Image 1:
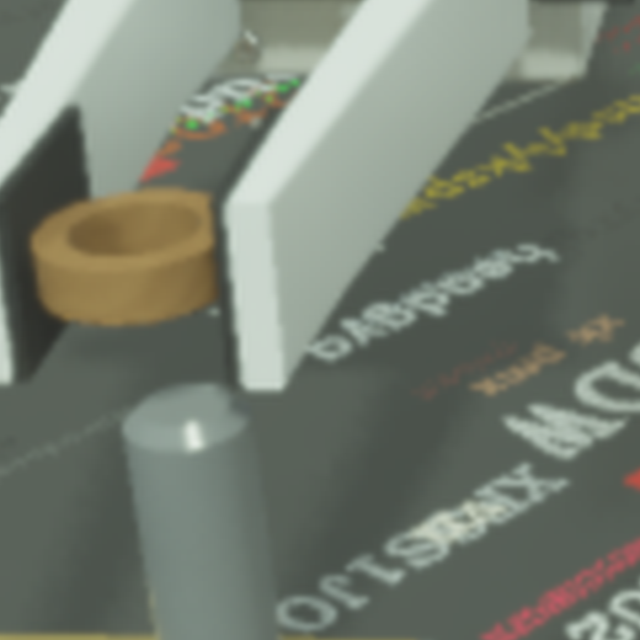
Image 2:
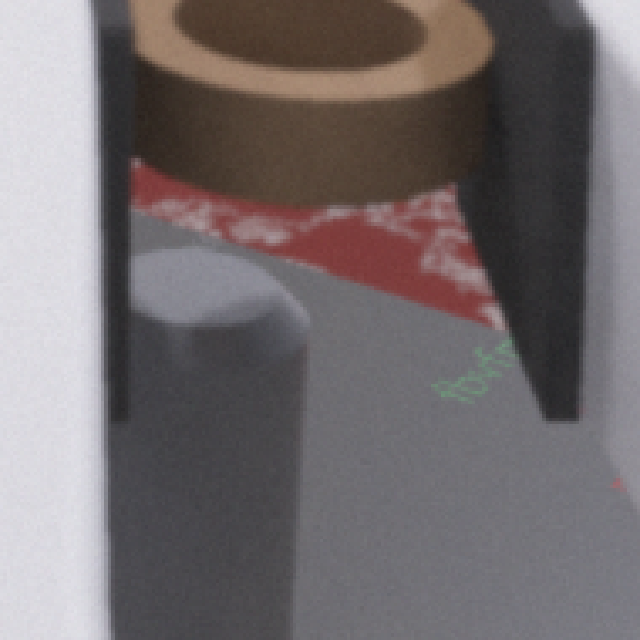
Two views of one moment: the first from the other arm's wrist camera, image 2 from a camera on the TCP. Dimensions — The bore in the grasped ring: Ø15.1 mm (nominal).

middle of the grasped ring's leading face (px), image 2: [293, 129]
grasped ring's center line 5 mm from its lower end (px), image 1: [136, 242]
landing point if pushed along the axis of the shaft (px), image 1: [157, 382]
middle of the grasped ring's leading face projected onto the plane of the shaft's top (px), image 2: [282, 329]
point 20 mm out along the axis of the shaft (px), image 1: [162, 244]
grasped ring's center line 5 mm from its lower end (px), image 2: [298, 50]
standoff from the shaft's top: 12.8 mm

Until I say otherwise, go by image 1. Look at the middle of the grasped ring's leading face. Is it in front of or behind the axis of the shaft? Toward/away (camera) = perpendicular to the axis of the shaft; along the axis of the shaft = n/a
behind

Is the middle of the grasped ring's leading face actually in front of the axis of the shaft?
no
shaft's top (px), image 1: [185, 404]
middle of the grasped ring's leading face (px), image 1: [142, 282]
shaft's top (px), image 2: [195, 286]
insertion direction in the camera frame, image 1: [0.03, 0.91, 0.42]

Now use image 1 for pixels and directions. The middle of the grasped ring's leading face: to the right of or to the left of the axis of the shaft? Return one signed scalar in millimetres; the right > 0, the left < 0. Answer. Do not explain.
-2.7

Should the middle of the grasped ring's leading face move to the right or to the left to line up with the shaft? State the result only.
right

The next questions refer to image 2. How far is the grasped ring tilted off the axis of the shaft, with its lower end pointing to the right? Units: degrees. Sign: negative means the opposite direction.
0.0
